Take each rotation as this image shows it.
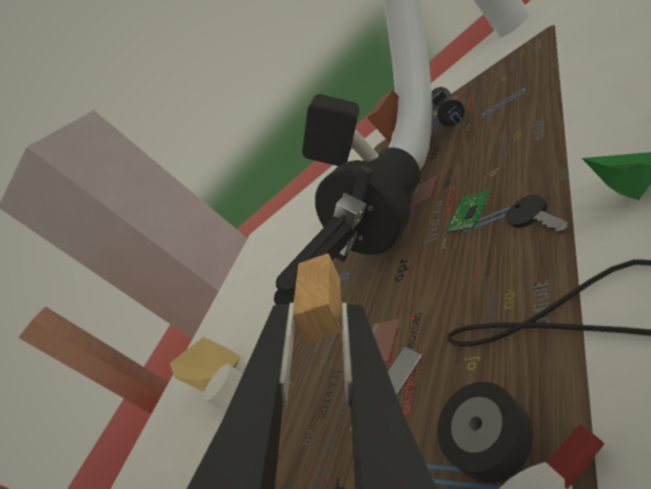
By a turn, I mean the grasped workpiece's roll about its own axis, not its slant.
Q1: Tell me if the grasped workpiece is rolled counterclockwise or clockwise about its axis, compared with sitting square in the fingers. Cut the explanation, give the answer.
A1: Counterclockwise
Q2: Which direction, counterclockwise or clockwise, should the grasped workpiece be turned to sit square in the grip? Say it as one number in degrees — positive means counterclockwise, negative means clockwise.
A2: -22
